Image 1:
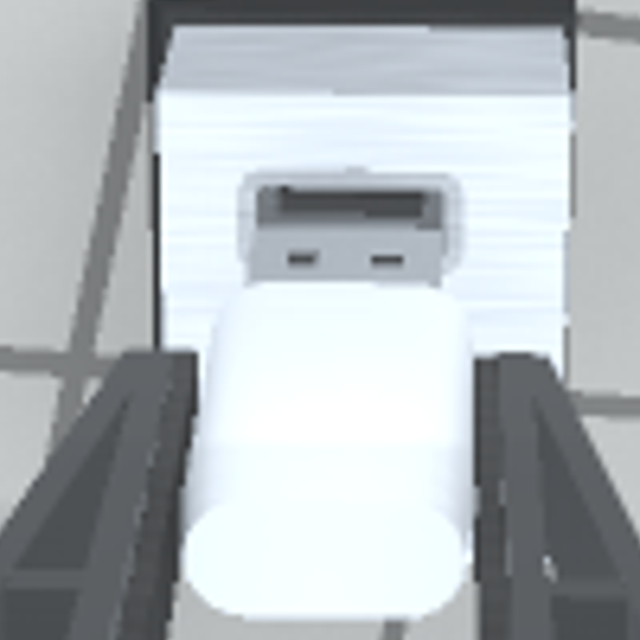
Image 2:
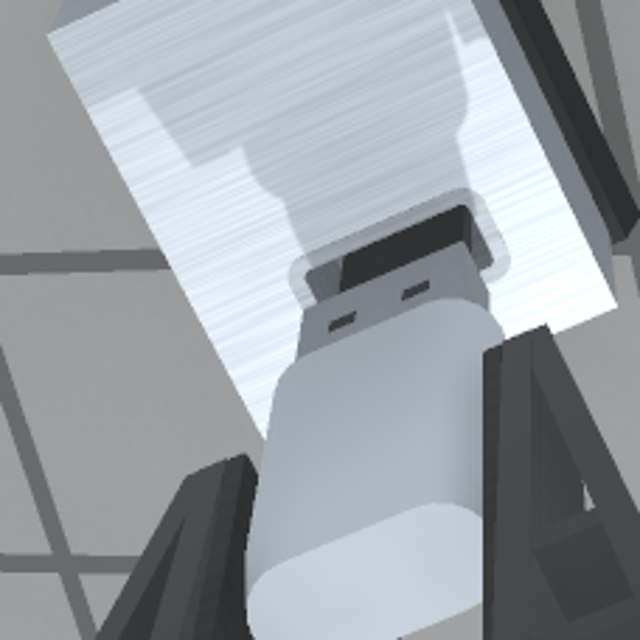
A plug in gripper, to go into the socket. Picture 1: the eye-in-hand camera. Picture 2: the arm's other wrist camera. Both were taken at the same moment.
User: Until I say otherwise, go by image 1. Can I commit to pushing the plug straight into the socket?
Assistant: Yes. It's lined up and straight, so push it straight in.
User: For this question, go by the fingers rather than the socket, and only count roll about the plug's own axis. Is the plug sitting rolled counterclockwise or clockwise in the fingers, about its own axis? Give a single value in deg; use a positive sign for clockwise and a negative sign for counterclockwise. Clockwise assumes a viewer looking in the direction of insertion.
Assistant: 0
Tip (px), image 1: (347, 259)
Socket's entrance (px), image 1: (350, 223)
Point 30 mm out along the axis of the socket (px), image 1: (335, 418)
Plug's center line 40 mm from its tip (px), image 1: (325, 553)
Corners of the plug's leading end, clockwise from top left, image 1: (253, 225), (442, 227), (441, 293), (254, 290)
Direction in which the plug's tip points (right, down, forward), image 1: [0.02, -0.38, 0.93]
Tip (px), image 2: (396, 302)
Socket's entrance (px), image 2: (399, 268)
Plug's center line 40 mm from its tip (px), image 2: (374, 581)
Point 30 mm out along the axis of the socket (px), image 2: (384, 452)
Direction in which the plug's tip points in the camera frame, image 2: [0.02, -0.38, 0.93]
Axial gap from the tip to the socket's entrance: 6.3 mm
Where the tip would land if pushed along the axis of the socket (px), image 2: (399, 268)
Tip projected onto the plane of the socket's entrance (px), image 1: (350, 223)
